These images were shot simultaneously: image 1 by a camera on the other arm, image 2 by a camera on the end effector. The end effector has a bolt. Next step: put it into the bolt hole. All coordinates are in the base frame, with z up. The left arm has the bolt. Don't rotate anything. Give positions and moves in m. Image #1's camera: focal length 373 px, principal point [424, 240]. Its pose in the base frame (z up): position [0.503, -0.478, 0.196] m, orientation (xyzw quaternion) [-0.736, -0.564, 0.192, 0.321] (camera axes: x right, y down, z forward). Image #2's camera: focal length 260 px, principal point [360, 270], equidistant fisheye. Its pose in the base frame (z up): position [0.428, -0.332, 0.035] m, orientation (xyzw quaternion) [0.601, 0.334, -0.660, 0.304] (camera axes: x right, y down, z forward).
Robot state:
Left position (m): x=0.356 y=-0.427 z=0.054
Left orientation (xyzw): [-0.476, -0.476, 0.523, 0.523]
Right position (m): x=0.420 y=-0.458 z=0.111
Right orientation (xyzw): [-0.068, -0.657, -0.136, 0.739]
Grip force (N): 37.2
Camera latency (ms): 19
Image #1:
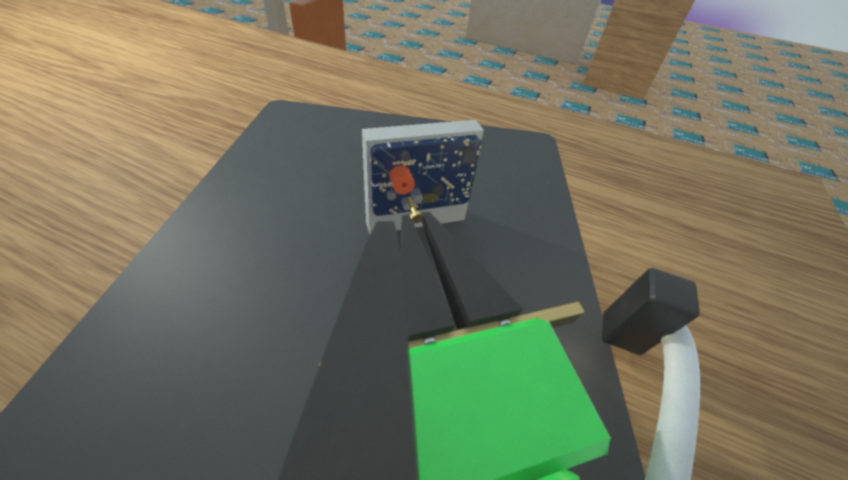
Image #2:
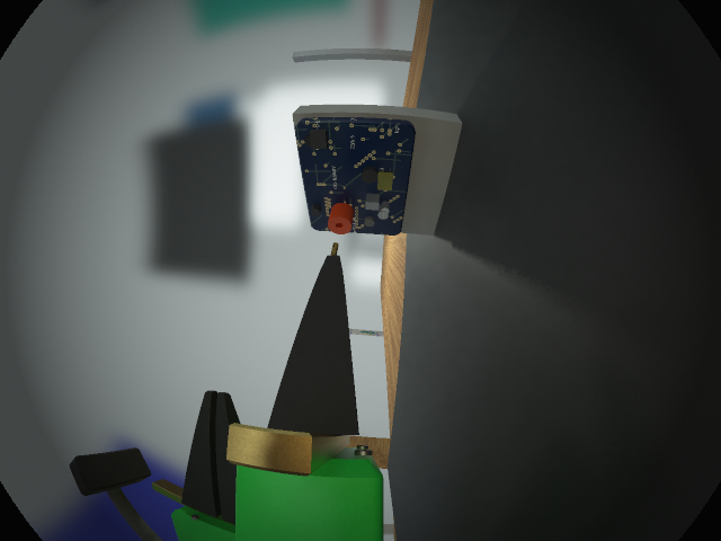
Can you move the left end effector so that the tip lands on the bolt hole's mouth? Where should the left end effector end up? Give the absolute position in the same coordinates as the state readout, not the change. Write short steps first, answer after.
Now at x=0.356 y=-0.427 z=0.054
Move by x=-0.012 y=0.000 z=0.000
x: 0.356 - 0.012 = 0.344
y: -0.427 + 0.000 = -0.427
z: 0.054 + 0.000 = 0.054
Answer: x=0.344 y=-0.427 z=0.054
